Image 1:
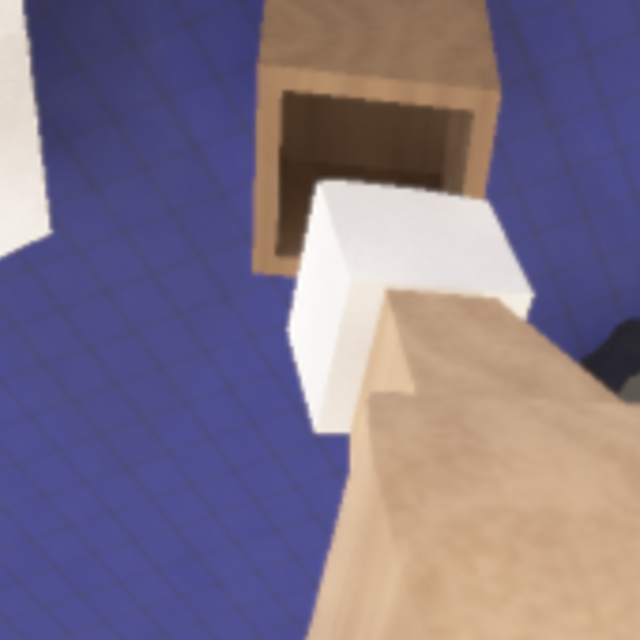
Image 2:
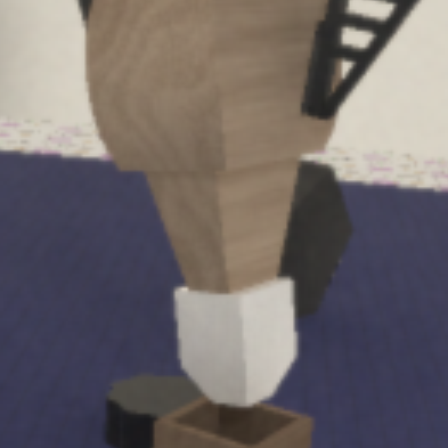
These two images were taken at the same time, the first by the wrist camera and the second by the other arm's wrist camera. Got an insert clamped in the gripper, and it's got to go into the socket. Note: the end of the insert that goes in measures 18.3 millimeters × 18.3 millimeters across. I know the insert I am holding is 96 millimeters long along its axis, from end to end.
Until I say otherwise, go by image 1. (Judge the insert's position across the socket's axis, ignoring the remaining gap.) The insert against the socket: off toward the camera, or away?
away
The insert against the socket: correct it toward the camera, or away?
toward the camera
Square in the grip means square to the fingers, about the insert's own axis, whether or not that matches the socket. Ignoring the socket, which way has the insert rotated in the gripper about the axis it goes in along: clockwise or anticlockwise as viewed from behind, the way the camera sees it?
clockwise
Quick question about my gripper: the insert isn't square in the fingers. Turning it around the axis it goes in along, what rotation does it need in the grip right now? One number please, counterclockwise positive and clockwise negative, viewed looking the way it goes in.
19°
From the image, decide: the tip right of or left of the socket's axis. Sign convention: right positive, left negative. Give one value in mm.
0
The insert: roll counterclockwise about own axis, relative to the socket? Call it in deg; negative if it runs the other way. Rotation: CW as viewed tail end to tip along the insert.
-7
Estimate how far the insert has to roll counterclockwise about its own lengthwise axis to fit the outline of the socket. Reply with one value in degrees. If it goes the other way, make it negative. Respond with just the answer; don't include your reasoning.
7
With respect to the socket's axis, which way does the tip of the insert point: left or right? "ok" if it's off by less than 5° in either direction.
Left
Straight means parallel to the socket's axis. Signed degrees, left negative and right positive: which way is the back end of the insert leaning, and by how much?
+11°
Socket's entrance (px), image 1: [371, 186]
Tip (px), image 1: [370, 222]
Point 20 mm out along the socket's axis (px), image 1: [373, 285]
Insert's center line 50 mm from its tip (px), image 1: [482, 530]
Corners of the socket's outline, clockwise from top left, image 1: [281, 89], [474, 110], [451, 271], [275, 256]
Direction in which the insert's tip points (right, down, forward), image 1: [-0.28, -0.69, 0.67]
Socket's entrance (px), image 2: [235, 419]
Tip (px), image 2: [242, 399]
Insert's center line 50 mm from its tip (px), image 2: [225, 177]
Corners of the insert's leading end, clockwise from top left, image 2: [212, 402], [238, 391], [271, 395], [245, 407]
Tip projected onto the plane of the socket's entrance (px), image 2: [240, 417]
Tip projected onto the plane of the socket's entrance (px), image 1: [369, 201]
